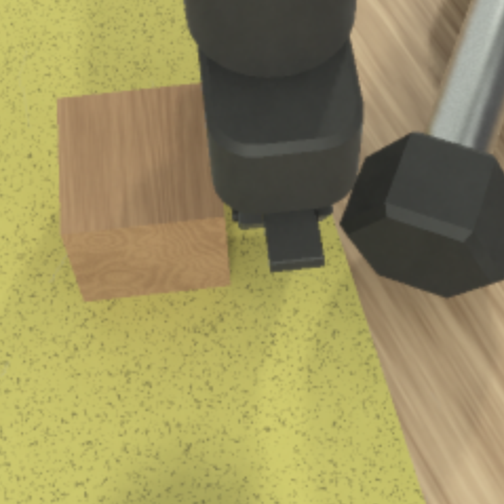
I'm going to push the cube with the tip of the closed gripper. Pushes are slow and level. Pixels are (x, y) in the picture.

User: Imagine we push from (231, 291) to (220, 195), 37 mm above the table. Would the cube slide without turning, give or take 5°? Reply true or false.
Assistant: false

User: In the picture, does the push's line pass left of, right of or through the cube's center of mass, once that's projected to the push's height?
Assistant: Right of it

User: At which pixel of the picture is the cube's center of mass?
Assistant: (145, 193)

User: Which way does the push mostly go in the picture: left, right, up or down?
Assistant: up
